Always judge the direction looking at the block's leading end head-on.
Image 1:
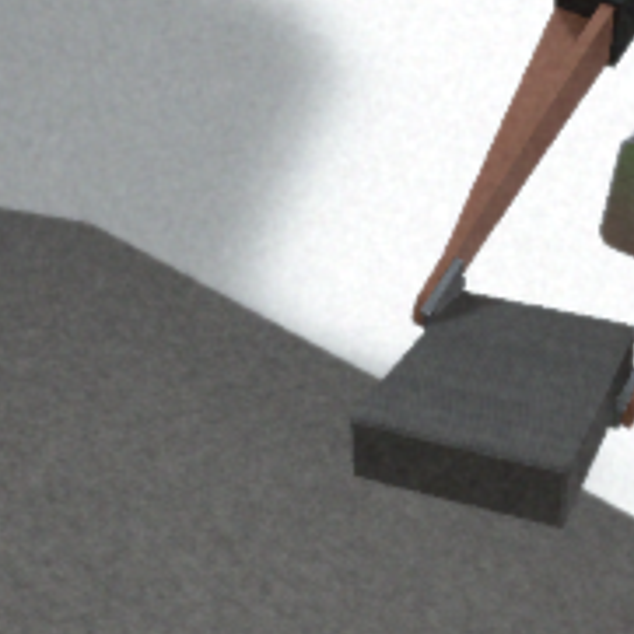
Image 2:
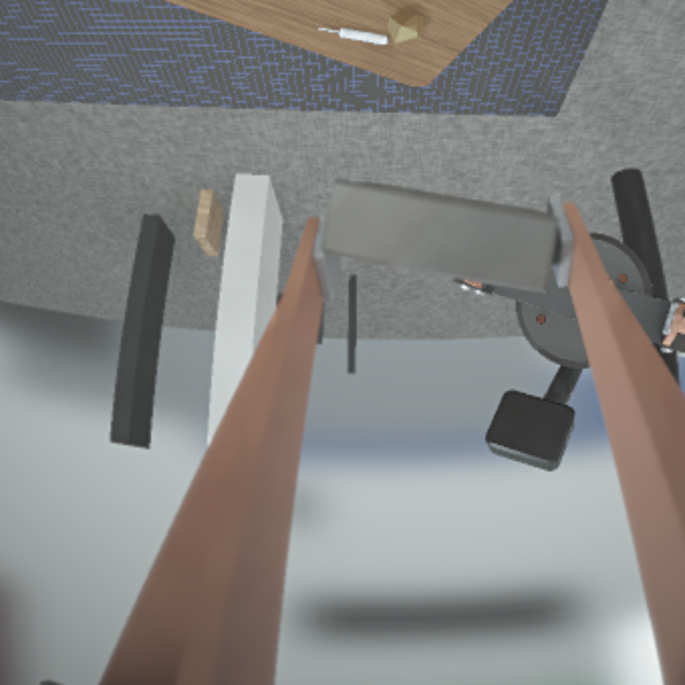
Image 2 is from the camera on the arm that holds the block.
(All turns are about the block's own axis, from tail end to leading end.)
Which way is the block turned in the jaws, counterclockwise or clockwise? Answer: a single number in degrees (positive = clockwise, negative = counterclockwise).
-13
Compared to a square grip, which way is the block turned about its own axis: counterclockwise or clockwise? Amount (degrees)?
counterclockwise, 13°
